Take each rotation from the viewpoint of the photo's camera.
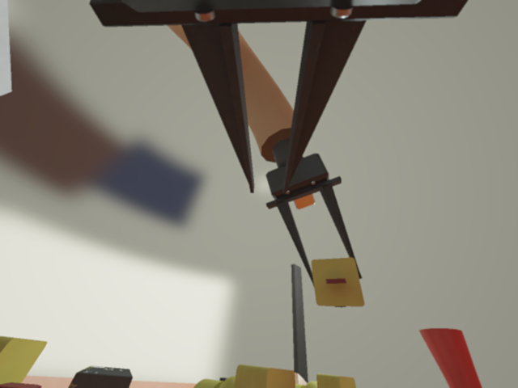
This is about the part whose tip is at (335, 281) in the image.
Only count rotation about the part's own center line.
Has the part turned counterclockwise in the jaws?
no
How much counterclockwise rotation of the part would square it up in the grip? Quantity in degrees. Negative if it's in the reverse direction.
12
